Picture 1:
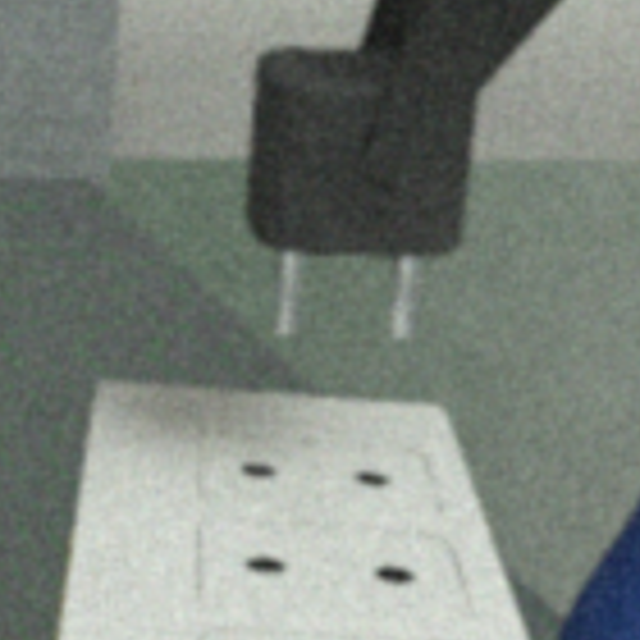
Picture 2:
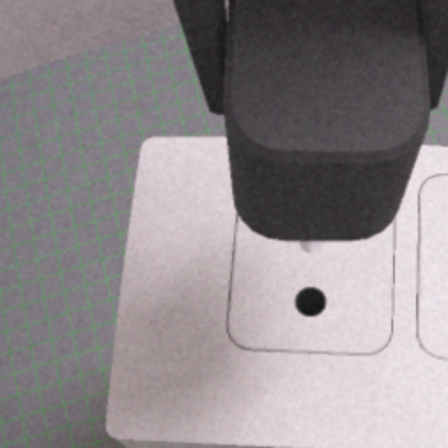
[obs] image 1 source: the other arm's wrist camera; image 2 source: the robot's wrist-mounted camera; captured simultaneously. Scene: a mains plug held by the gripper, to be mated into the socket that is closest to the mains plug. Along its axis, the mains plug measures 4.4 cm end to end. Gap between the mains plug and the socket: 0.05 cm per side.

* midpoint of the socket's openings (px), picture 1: (315, 474)
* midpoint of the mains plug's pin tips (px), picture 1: (342, 333)
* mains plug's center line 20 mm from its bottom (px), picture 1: (353, 215)
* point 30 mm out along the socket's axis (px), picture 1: (334, 302)
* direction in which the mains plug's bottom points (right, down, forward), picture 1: [-0.06, 0.92, 0.38]
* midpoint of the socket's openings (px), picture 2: (313, 256)
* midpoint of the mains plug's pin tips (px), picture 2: (311, 190)
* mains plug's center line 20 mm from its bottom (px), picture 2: (317, 133)
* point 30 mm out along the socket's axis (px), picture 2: (309, 186)
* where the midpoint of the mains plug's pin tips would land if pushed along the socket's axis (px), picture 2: (314, 247)
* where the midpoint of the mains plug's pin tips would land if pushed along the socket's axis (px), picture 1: (326, 475)
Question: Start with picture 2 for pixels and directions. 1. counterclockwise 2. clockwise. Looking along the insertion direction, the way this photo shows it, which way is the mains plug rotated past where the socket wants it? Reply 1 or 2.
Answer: 1
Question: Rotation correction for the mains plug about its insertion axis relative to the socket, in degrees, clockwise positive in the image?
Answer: +3.8
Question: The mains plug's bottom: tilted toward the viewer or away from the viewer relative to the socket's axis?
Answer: away
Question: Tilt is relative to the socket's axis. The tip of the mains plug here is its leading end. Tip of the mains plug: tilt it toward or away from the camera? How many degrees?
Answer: Toward, 1.9°
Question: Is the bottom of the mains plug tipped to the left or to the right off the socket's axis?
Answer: left
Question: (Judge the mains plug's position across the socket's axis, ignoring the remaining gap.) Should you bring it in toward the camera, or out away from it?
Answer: In toward the camera
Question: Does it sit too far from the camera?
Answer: Yes.
